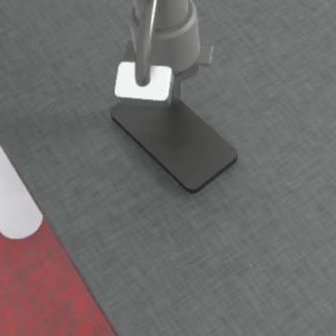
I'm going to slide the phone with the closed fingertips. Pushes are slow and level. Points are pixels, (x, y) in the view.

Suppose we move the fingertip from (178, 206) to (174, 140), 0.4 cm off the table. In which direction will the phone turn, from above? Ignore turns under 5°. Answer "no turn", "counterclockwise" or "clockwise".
counterclockwise
